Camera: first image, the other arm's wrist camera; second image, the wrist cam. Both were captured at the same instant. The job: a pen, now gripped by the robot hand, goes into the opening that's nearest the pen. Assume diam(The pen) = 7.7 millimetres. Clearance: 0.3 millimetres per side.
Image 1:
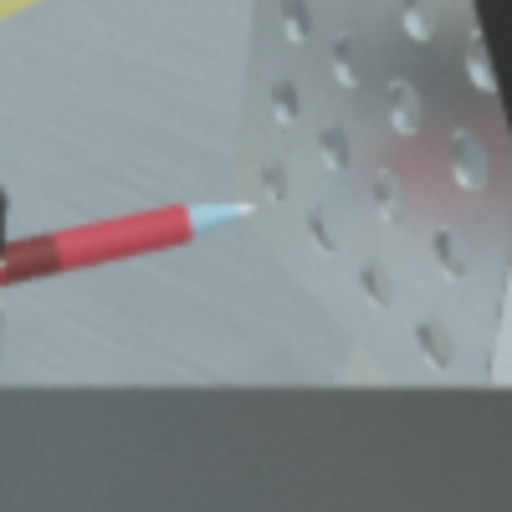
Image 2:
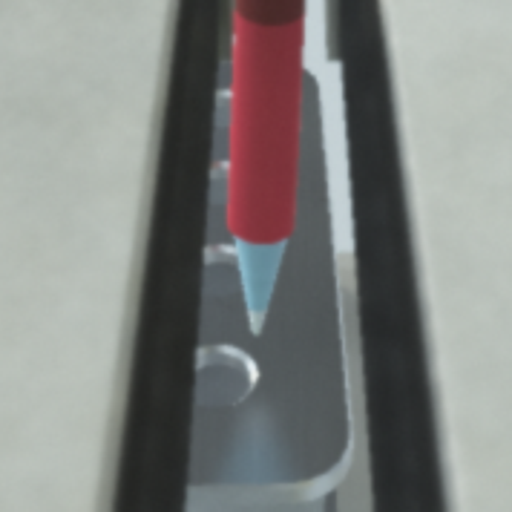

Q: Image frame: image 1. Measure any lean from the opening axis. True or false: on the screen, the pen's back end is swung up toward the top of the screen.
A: False
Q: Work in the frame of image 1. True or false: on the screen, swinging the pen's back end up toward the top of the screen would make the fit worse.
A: False
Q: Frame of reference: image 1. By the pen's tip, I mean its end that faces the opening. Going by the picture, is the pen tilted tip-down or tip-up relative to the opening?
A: tip-up
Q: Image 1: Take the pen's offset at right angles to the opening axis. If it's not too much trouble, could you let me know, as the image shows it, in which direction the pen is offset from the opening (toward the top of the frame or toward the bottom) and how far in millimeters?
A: Toward the bottom of the frame, 4.4 mm
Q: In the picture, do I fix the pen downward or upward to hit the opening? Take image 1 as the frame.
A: Fix it upward in the picture.
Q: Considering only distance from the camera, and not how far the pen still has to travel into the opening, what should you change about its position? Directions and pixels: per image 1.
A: Move it closer to the camera
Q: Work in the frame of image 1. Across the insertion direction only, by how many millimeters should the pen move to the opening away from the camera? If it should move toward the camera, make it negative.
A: -2.0 mm
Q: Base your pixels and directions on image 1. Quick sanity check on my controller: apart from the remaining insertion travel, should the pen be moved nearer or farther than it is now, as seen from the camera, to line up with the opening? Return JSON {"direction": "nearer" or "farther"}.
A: {"direction": "nearer"}
